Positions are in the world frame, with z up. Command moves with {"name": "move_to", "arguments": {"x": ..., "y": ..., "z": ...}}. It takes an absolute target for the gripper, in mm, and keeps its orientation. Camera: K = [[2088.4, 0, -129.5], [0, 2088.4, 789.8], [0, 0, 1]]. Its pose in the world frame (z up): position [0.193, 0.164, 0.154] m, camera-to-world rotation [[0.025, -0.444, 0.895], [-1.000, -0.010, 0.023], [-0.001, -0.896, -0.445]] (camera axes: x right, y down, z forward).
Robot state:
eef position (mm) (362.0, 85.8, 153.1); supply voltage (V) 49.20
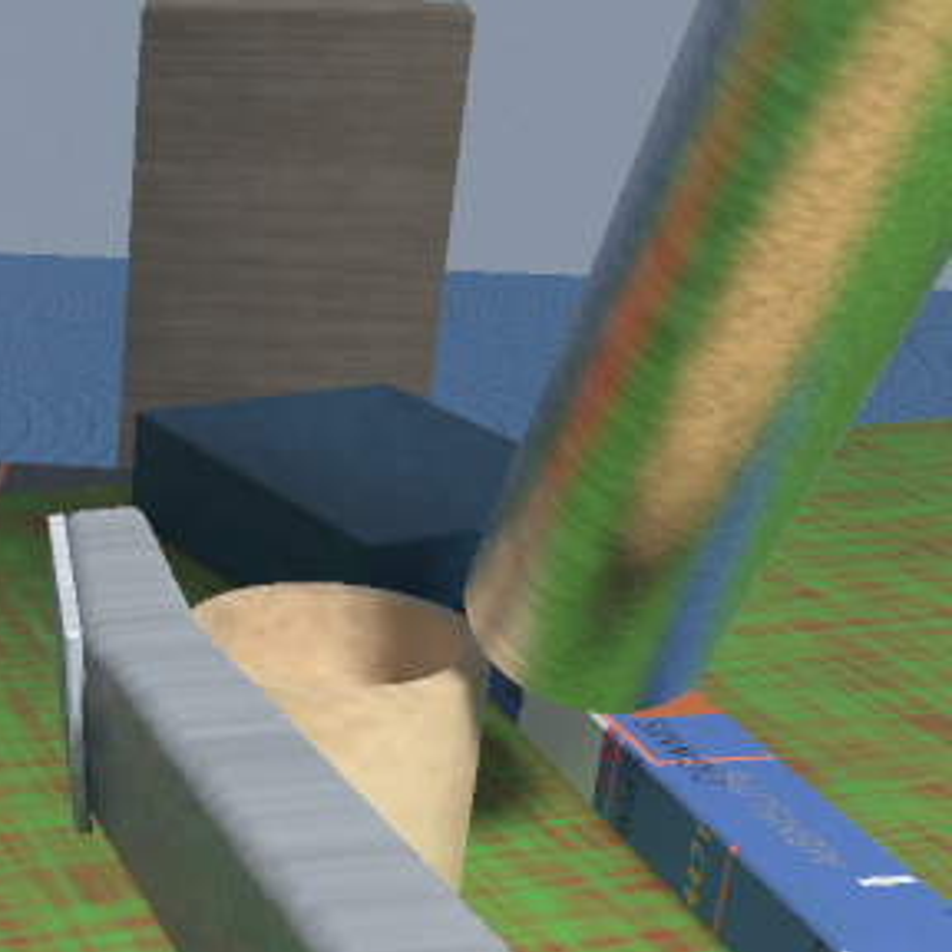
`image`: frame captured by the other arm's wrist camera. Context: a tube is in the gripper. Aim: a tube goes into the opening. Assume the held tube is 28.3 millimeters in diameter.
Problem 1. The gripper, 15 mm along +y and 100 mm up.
{"name": "move_to", "arguments": {"x": 362.0, "y": 100.8, "z": 253.1}}
